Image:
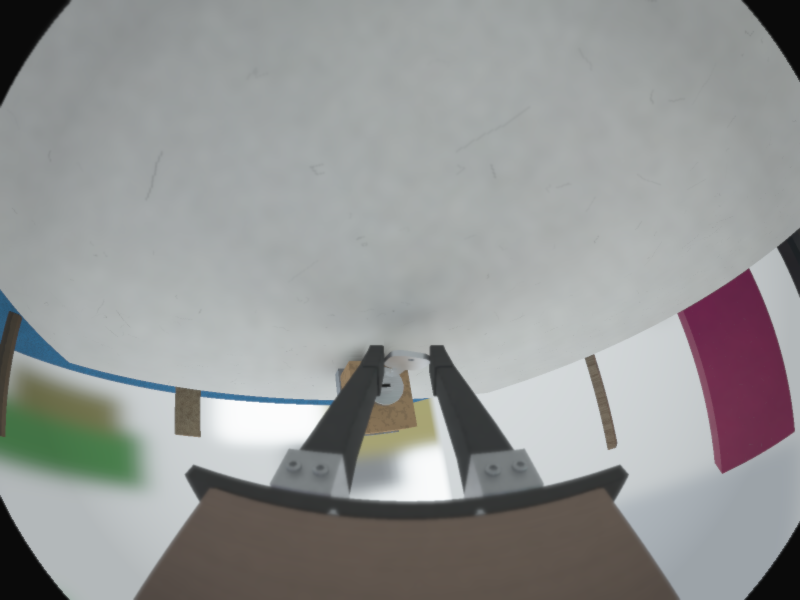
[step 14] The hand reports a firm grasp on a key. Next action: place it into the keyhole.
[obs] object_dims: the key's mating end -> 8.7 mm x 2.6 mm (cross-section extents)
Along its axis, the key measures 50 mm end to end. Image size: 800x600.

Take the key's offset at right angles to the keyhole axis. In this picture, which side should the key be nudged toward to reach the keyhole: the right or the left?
It should be nudged toward the right.

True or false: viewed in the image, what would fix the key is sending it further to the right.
True

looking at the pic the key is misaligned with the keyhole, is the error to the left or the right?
to the left

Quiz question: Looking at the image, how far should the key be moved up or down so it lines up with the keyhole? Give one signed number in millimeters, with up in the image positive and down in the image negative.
-3.5 mm

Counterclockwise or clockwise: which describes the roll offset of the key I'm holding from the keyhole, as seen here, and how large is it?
Clockwise, 11.8°.
